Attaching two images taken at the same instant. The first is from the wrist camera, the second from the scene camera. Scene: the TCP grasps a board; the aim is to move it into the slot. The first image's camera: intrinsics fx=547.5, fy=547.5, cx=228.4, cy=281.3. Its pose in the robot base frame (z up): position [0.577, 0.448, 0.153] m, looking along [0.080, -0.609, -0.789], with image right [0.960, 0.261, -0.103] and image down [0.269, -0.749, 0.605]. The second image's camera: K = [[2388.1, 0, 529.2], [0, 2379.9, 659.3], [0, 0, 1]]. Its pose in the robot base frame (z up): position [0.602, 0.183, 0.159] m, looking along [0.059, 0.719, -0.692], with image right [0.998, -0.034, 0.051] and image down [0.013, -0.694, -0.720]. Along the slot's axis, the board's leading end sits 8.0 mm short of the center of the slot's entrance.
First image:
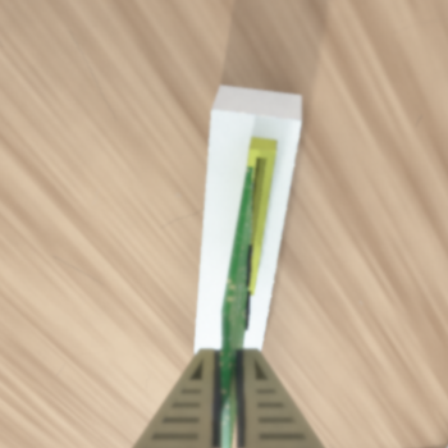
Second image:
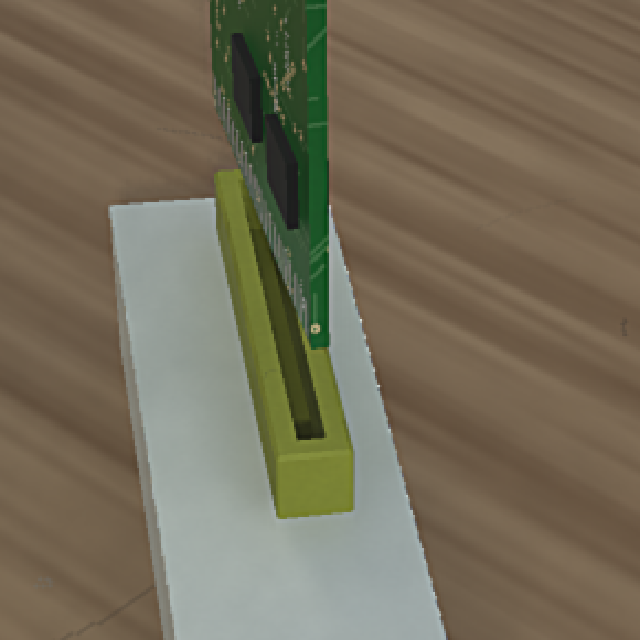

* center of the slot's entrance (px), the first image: x=251, y=229
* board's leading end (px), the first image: x=248, y=239
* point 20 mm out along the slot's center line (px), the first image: x=246, y=273
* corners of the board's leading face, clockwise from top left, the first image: x=246, y=166, x=253, y=167, x=249, y=301, x=243, y=300
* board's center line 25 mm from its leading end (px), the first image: x=239, y=301
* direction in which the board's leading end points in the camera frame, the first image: [0.10, -0.61, 0.79]
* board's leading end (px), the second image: x=268, y=219
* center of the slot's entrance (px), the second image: x=279, y=300
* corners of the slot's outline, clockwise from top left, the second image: x=238, y=179, x=263, y=177, x=326, y=437, x=297, y=440
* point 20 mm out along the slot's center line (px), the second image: x=274, y=115
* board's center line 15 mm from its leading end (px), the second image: x=263, y=76
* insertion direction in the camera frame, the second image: [-0.05, 0.72, 0.69]
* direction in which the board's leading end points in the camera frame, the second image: [-0.05, 0.72, 0.69]
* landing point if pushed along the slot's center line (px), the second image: x=270, y=290
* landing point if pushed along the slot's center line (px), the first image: x=250, y=223
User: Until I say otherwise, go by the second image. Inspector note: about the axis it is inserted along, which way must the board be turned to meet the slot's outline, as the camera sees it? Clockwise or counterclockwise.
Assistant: clockwise
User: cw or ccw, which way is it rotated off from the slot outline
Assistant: ccw
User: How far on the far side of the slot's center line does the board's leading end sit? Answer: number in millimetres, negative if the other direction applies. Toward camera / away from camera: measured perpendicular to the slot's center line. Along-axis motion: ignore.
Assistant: 1.6
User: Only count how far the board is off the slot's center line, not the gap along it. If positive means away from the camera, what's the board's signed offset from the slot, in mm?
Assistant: +1.6 mm
